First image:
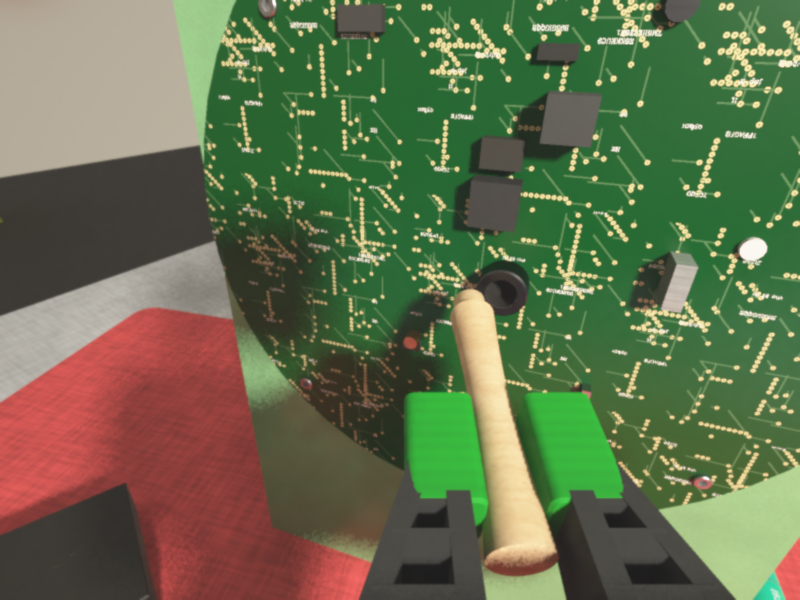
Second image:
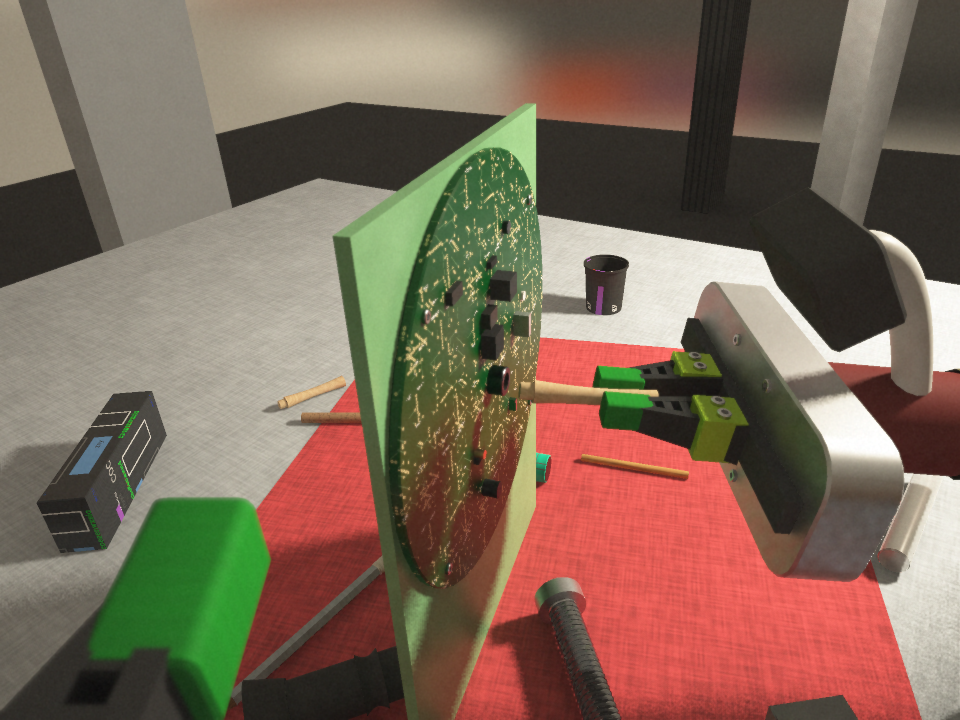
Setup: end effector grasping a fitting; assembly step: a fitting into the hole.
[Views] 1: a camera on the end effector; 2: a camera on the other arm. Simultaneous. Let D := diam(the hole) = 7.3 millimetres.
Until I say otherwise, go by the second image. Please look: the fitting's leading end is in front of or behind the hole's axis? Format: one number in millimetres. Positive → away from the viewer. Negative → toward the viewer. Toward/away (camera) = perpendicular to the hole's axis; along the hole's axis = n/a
-5.8
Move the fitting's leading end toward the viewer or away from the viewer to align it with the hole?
Away
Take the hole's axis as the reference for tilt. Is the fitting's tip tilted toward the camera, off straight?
Yes.
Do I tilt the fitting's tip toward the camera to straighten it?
No.
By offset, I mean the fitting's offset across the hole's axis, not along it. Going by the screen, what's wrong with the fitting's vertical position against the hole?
It's low
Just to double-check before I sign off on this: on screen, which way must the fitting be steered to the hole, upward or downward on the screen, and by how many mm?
Upward, 2.8 mm
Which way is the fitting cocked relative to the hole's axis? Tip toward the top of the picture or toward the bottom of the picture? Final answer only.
Down
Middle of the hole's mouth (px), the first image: [501, 294]
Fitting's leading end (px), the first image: [468, 301]
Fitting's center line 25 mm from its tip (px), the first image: [485, 384]
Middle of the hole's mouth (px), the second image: [506, 381]
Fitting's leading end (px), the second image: [519, 390]
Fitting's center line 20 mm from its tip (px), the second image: [569, 394]
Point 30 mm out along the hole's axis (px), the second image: [578, 391]
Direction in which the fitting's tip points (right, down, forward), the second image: [-1.00, -0.08, -0.05]
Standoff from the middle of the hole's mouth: 7.5 mm
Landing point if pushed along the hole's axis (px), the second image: [501, 387]
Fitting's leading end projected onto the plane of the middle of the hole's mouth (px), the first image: [474, 286]
